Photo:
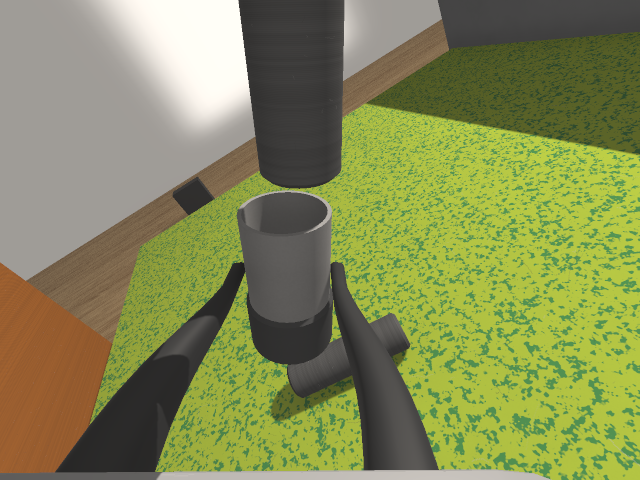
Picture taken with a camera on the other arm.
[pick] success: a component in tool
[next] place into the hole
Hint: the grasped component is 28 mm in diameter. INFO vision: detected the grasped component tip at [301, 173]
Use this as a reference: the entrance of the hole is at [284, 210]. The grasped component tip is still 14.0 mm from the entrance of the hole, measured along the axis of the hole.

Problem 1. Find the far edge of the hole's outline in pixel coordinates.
[284, 192]
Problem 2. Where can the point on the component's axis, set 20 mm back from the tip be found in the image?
[297, 114]
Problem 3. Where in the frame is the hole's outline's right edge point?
[327, 209]
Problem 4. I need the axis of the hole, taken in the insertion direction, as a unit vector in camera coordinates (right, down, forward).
[0.00, 0.83, 0.55]
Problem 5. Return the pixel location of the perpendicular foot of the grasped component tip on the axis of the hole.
[282, 175]
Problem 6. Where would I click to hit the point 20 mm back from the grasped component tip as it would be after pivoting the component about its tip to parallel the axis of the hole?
[299, 113]
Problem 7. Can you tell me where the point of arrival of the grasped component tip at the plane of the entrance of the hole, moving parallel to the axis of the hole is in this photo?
[302, 209]
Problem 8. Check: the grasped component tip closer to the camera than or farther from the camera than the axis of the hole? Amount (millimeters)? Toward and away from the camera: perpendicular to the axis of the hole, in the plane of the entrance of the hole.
0.9 mm farther
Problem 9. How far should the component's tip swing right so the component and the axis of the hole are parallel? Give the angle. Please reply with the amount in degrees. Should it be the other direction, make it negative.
-1
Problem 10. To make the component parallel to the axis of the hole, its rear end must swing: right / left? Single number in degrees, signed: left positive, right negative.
-1
